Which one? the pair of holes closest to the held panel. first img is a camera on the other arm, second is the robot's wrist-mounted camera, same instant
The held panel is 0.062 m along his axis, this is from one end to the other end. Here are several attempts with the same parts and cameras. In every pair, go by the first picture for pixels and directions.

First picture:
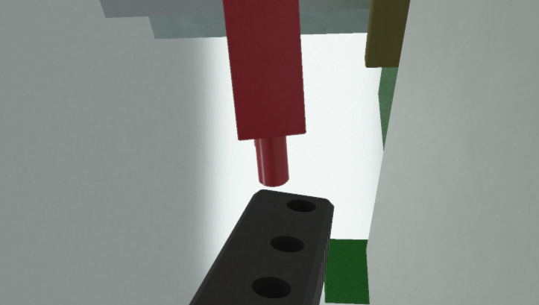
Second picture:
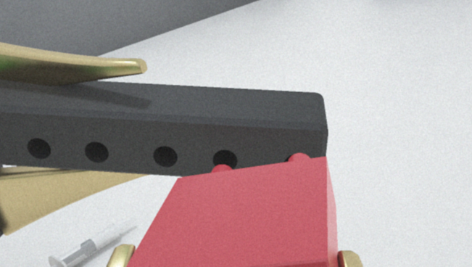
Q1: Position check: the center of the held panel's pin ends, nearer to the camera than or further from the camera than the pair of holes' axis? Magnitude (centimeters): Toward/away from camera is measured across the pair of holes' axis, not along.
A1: further, 0.15 cm
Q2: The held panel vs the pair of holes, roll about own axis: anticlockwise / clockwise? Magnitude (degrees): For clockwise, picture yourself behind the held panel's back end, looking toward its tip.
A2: anticlockwise, 15°
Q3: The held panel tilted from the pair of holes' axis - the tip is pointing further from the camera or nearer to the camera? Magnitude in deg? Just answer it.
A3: further, 3°
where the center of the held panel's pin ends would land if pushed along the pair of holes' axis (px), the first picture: (266, 217)
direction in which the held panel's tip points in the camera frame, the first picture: [0.11, 0.91, 0.40]

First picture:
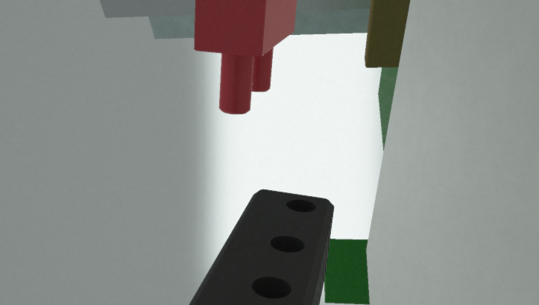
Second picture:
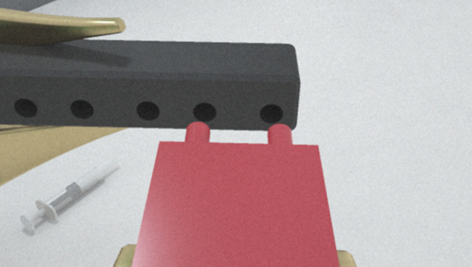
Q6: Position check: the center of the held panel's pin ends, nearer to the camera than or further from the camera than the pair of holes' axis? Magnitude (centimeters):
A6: further, 0.29 cm
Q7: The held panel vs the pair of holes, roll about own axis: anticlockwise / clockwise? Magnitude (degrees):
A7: 0°
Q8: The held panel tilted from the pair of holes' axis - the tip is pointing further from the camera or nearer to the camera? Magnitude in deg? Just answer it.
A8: 0°
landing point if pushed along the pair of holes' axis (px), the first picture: (239, 213)
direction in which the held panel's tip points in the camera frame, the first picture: [-0.05, 0.93, 0.37]

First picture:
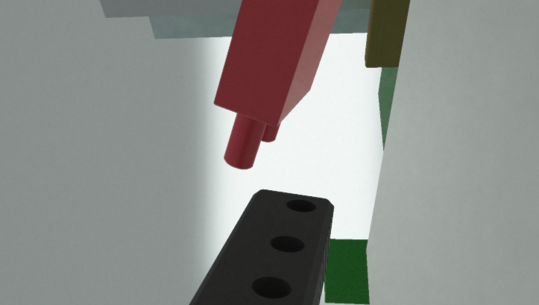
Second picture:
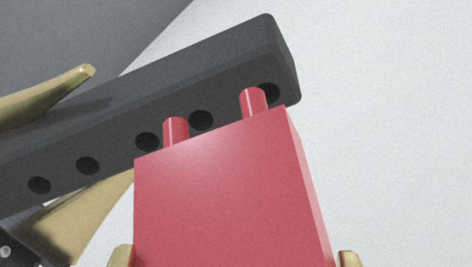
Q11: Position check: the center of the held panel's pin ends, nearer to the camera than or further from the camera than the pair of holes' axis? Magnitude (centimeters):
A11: further, 0.14 cm
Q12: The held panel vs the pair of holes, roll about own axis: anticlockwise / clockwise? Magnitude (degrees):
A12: clockwise, 2°
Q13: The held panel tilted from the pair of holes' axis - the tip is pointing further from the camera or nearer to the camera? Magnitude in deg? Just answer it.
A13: further, 1°
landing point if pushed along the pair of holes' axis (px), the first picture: (246, 216)
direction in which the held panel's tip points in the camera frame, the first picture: [-0.27, 0.87, 0.40]

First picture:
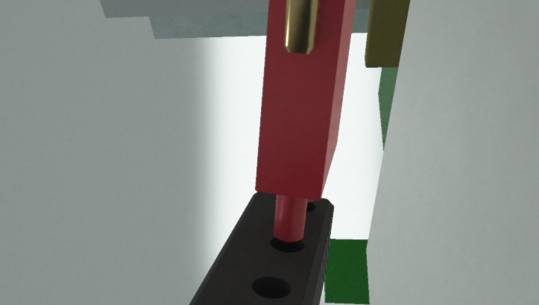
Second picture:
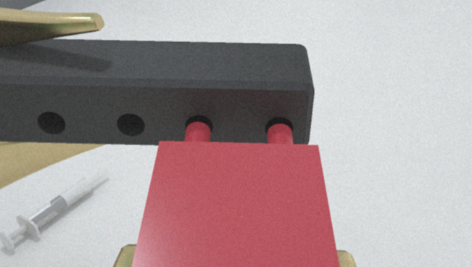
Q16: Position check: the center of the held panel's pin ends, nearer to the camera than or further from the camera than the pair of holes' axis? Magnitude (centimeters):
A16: 0.00 cm
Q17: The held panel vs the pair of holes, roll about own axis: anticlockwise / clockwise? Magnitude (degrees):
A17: 0°
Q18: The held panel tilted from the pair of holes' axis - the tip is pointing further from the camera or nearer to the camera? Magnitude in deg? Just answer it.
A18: 0°
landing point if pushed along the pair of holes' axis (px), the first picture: (294, 223)
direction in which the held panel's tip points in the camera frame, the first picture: [-0.05, 0.93, 0.37]
